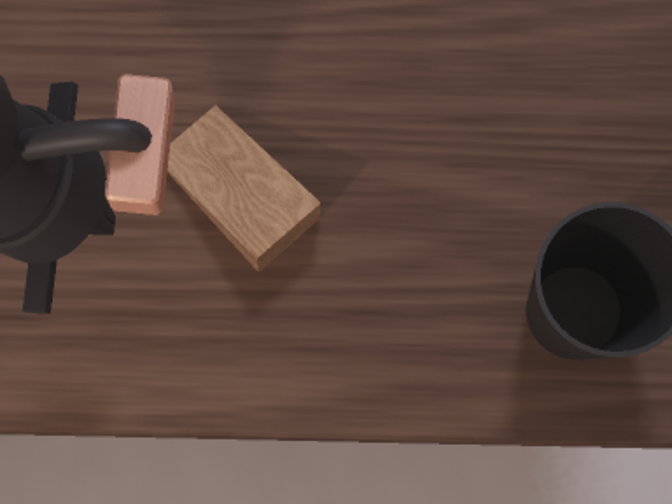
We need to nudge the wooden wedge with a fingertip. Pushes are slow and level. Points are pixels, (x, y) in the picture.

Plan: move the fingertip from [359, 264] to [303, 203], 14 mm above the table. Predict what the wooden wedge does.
It slides, and turns counterclockwise by about 20° (seen from above).
